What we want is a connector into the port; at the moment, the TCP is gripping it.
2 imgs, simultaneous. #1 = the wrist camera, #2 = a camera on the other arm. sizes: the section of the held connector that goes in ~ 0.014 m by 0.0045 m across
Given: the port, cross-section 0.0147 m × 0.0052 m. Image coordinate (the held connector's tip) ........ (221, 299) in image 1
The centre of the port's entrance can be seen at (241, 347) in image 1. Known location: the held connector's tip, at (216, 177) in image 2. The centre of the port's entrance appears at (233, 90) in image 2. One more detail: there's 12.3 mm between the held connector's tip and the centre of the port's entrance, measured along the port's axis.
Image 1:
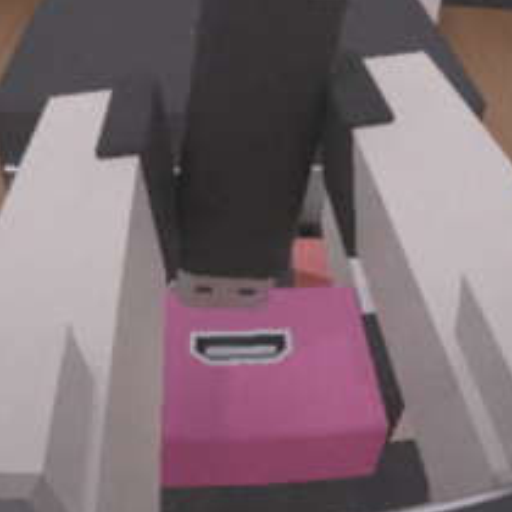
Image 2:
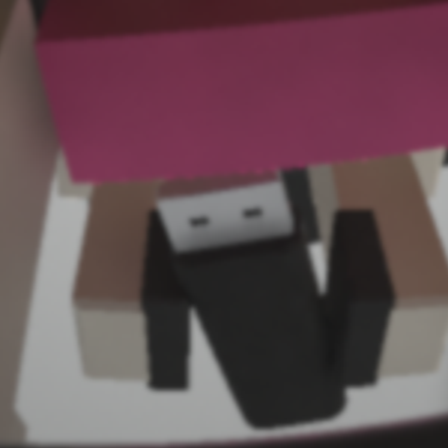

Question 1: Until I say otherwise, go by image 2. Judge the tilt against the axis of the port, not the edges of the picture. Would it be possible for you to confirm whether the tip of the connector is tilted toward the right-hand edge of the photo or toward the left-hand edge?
It is tilted toward the left-hand edge.
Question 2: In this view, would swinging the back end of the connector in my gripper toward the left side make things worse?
No
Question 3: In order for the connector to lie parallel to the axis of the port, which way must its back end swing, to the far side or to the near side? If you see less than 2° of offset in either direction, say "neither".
neither
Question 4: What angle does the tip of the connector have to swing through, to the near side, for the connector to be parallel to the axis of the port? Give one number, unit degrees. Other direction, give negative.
1
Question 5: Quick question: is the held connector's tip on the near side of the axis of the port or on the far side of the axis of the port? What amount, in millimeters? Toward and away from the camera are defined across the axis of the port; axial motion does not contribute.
0.6 mm to the far side
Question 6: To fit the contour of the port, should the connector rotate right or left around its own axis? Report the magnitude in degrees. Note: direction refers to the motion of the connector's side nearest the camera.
0°
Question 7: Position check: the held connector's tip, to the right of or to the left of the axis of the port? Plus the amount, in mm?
3.0 mm left
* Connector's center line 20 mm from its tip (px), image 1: (239, 193)
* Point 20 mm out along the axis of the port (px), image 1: (243, 260)
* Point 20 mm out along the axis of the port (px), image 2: (250, 224)
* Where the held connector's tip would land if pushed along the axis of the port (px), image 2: (203, 90)
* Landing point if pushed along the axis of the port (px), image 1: (222, 350)
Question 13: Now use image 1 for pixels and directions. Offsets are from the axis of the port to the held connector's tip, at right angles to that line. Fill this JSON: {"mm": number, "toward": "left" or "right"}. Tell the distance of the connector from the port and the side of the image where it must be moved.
{"mm": 3.0, "toward": "right"}
